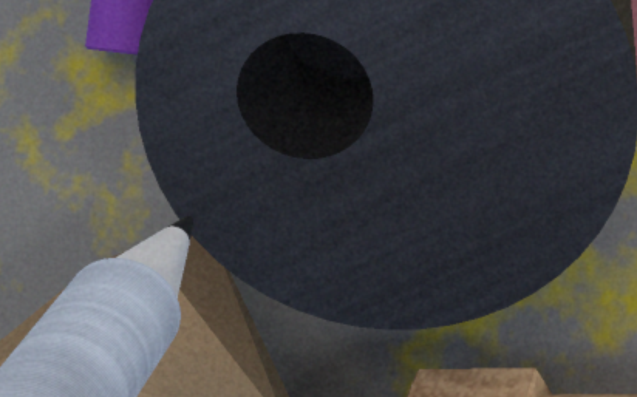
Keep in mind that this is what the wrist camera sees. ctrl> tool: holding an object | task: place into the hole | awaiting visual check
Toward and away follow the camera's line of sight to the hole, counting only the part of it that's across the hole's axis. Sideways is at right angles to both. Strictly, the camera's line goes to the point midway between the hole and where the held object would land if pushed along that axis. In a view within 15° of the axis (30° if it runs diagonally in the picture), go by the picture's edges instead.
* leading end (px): (188, 220)
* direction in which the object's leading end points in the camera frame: [0.06, -0.34, 0.94]
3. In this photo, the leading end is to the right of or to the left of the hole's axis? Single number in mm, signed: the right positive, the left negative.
-5.0
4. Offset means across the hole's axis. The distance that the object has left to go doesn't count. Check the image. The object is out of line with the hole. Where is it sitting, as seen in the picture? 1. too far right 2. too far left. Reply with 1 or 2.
2
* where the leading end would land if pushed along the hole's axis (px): (216, 172)
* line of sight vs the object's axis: 33 degrees
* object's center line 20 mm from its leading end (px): (124, 307)
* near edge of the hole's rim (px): (336, 41)
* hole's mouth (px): (305, 97)
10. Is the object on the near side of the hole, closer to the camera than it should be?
No
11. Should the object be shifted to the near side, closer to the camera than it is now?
Yes
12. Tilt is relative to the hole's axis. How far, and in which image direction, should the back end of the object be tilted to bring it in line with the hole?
3° to the right
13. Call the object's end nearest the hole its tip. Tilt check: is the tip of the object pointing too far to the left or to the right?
right
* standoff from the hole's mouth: 13.2 mm
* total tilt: 4 degrees
